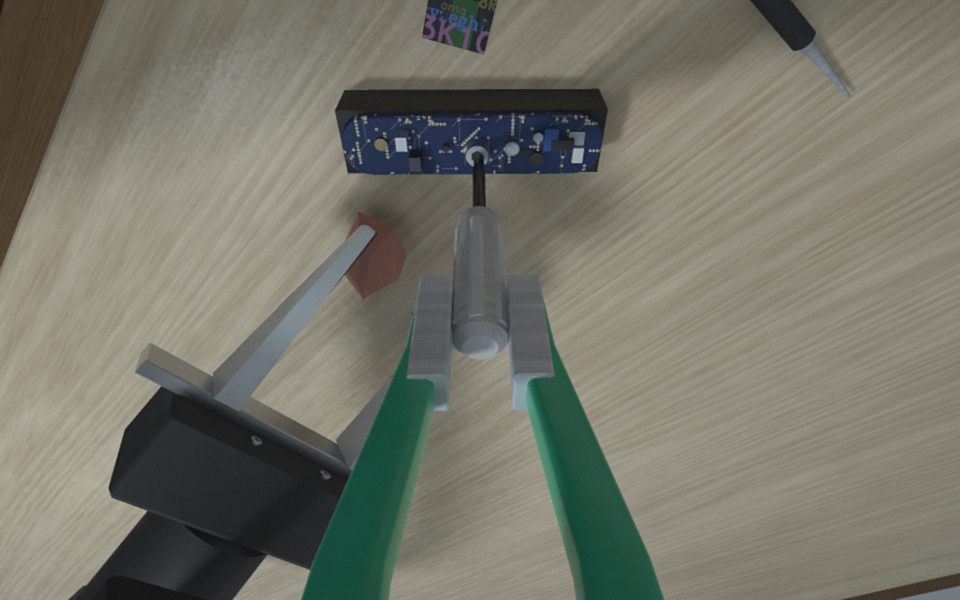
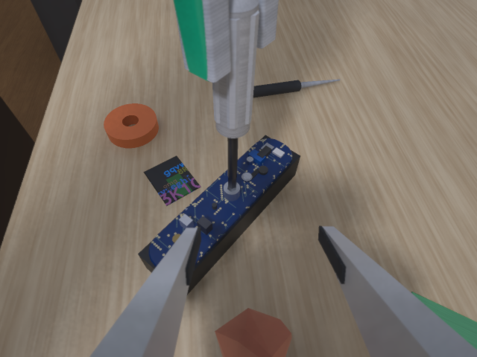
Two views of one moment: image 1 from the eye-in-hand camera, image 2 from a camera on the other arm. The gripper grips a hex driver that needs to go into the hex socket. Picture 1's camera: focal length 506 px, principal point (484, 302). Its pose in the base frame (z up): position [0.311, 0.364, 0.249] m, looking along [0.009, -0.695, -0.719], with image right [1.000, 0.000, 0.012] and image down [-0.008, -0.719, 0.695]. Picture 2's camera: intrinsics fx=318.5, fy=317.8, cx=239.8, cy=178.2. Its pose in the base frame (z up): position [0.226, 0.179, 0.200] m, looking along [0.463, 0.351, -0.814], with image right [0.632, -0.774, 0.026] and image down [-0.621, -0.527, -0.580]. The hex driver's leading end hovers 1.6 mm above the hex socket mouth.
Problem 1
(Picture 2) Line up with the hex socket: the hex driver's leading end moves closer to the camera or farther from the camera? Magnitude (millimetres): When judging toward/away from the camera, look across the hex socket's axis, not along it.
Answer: Closer, 0.6 mm

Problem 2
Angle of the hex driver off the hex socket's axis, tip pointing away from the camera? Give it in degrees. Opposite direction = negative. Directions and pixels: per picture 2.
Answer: 0
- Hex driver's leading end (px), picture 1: (478, 158)
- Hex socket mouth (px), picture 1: (477, 156)
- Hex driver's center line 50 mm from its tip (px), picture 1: (479, 221)
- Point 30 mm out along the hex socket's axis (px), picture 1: (477, 192)
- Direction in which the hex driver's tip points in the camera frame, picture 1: [-0.01, -0.70, 0.72]
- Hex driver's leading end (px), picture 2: (232, 185)
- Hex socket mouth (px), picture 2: (231, 187)
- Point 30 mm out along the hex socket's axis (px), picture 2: (232, 157)
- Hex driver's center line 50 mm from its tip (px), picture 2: (232, 128)
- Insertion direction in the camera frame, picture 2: [-0.03, 0.58, 0.81]
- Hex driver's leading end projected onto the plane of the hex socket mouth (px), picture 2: (232, 186)
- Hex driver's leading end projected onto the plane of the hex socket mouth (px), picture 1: (478, 156)
